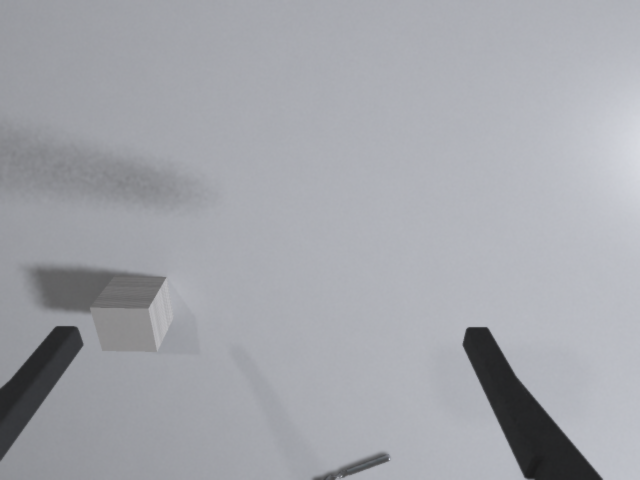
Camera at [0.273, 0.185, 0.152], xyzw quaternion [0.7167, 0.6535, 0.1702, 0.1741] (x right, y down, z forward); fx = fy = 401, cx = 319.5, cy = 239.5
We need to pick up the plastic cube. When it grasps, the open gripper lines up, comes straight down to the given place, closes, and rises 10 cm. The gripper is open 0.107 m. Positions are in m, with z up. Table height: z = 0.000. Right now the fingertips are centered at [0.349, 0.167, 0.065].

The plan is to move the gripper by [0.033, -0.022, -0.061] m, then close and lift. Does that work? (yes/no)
no
